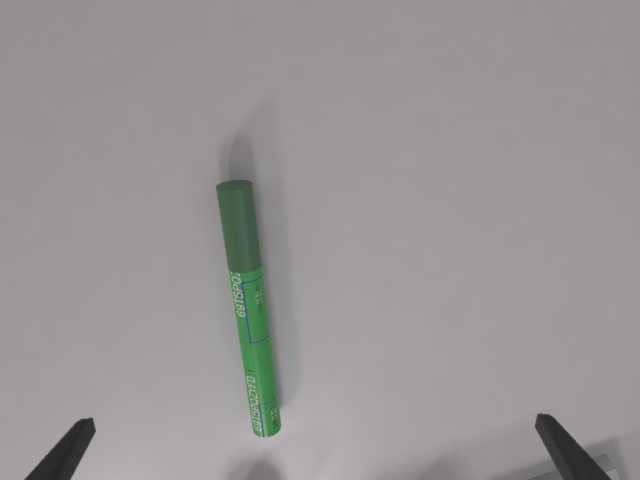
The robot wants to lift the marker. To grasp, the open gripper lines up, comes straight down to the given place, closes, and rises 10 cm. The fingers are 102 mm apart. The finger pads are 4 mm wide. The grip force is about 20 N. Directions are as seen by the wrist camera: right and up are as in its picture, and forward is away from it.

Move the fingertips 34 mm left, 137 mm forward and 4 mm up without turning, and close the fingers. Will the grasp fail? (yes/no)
no

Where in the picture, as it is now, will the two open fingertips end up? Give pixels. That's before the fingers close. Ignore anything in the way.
[149, 317] and [351, 315]

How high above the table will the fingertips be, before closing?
6 mm

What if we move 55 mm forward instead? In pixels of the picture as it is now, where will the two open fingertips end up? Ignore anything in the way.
[167, 364] and [466, 362]

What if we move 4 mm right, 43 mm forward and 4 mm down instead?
[168, 385] and [491, 382]

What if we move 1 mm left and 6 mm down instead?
[90, 449] and [530, 444]
